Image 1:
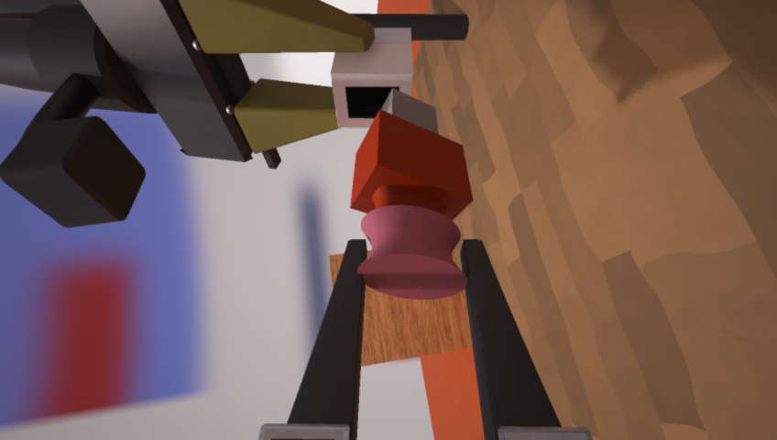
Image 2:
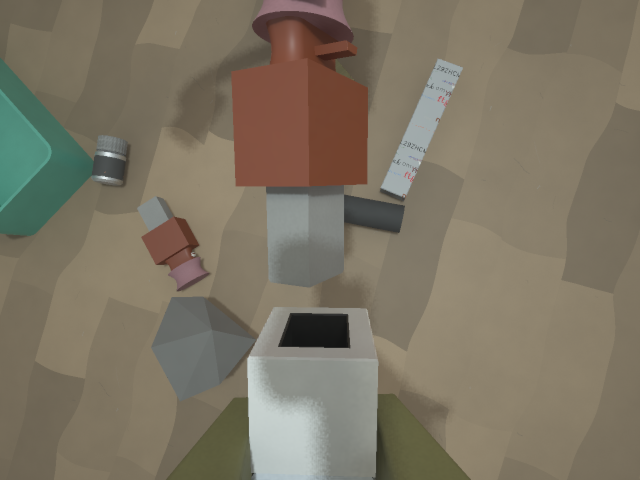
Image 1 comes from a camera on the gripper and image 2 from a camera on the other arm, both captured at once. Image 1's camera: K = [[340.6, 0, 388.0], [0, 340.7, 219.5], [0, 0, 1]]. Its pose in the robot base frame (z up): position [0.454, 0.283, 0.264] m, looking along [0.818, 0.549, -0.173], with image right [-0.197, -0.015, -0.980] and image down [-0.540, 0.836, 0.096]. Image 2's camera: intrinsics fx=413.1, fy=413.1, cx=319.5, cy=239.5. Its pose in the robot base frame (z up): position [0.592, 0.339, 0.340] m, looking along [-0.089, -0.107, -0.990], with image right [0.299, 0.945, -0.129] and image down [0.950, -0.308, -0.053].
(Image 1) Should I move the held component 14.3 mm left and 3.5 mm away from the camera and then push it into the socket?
Not yet. Turn the held component 26 degrees counterclockwise, as seen from its tail end. Then make that move, and slide it straight in.
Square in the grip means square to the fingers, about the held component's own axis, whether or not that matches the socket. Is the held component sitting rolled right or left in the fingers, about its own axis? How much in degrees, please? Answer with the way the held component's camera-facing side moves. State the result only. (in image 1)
27 degrees right
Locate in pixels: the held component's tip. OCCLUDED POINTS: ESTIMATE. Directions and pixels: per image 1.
(407,109)
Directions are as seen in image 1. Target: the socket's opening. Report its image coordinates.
(373,103)
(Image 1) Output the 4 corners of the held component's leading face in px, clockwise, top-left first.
(393,88), (434,107), (419,128), (380,111)
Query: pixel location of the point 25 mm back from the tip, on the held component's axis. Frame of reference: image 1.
(408,149)
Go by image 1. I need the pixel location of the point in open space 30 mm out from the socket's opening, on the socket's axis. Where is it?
(369,149)
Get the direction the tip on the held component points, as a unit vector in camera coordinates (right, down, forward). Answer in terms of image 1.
[0.01, -0.78, 0.62]
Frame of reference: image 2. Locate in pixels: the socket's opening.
(316,328)
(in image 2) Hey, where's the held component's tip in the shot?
(308,277)
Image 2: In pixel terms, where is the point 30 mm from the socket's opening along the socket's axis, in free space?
(316,203)
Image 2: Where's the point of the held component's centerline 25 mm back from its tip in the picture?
(306,184)
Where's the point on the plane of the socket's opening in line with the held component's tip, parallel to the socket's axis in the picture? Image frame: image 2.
(308,309)
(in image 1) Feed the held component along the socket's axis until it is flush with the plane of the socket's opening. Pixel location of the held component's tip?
(406,96)
